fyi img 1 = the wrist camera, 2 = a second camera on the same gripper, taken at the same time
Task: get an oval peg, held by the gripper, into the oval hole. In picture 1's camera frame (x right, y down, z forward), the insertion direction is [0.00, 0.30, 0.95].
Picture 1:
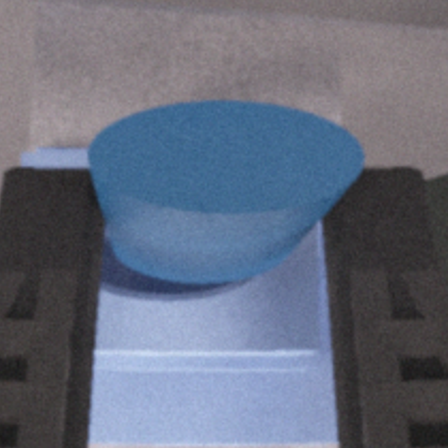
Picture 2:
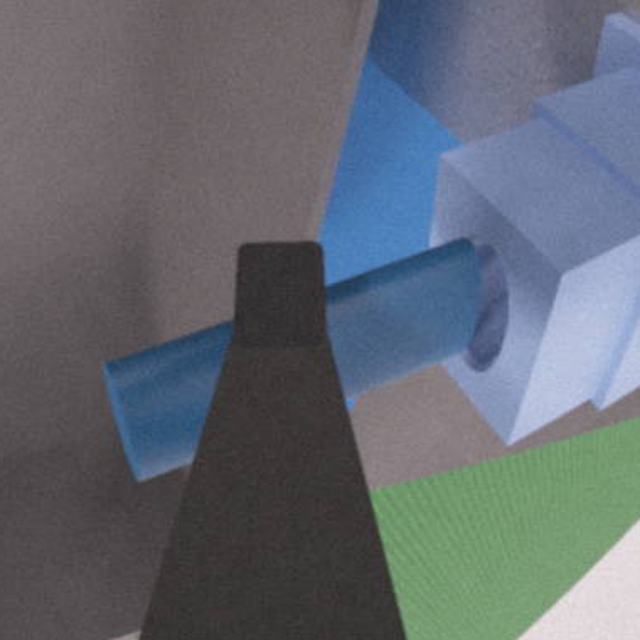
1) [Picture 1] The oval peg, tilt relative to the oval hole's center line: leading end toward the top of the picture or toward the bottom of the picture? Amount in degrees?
down, 1.1 degrees

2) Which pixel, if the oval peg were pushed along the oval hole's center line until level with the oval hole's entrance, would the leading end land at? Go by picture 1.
[202, 250]

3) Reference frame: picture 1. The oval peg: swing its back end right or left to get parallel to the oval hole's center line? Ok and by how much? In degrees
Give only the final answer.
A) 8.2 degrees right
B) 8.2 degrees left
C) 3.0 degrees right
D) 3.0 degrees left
D

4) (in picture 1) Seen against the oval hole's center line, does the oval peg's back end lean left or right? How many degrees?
right, 3.0 degrees

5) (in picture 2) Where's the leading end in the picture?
[457, 299]

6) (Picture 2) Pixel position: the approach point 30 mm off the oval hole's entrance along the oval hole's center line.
[292, 394]

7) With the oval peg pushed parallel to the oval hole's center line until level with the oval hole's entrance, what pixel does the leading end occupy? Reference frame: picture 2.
[481, 288]

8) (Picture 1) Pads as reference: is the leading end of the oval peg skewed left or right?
left

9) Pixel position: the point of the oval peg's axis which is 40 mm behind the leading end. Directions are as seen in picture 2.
[184, 403]

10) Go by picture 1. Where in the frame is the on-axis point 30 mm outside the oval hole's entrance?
[154, 214]

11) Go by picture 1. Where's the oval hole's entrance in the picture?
[167, 251]

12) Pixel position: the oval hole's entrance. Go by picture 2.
[477, 309]

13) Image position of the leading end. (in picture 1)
[201, 246]

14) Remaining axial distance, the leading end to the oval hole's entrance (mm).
4.3 mm

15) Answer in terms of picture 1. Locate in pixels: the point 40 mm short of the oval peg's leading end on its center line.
[221, 178]

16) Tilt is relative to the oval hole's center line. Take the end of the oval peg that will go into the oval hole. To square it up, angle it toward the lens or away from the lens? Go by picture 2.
Toward the lens
